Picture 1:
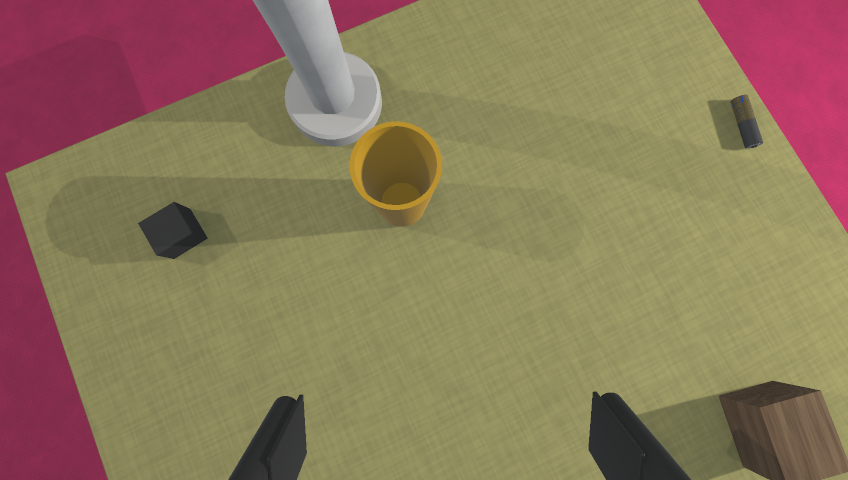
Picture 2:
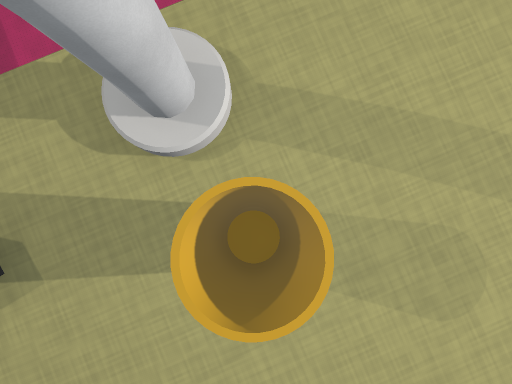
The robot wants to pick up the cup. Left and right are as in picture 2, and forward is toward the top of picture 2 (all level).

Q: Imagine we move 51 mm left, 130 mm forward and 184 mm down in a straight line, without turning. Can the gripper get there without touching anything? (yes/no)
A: no
